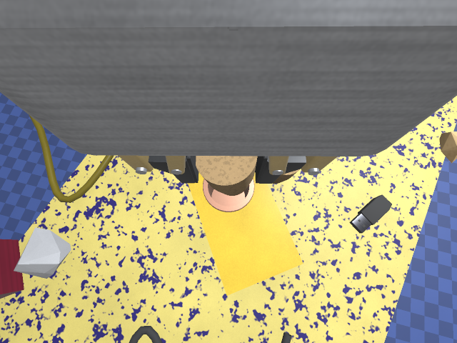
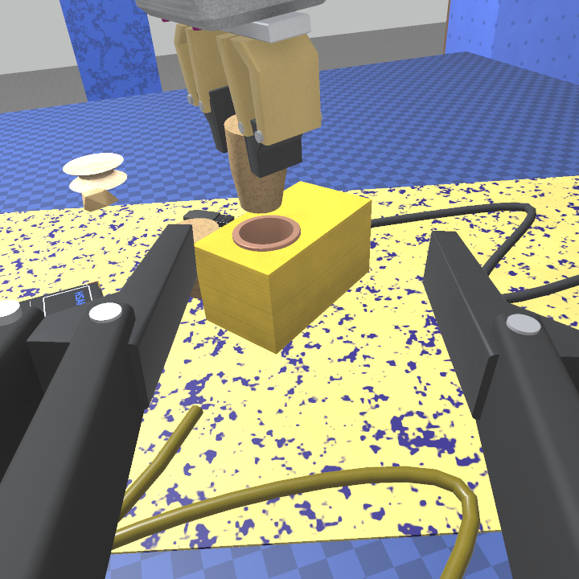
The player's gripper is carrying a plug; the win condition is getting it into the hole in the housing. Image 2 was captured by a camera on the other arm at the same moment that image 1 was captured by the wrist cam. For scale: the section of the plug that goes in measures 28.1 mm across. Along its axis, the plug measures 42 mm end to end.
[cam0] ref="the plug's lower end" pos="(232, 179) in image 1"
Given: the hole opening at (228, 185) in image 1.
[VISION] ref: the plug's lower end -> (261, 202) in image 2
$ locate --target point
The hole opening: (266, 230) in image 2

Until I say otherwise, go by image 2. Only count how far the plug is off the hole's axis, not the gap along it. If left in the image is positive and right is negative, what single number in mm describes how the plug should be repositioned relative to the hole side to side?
-1 mm
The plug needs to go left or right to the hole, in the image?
Right
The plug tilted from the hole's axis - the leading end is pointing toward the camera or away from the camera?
Away
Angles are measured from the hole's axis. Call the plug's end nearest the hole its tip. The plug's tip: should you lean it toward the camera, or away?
toward
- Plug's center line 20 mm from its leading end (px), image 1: (229, 169)
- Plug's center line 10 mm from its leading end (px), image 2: (260, 185)
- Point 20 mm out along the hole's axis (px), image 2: (262, 195)
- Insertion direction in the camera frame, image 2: [0.06, 0.81, 0.58]
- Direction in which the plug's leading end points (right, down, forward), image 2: [0.01, 0.76, 0.65]
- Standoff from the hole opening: 15 mm
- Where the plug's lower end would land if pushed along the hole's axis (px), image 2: (263, 228)
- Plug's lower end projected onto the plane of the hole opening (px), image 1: (232, 185)
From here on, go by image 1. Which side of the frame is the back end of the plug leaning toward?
Left
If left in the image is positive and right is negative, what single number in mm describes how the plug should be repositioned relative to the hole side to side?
+2 mm
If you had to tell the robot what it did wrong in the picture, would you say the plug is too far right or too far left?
I'd say it's too far right.
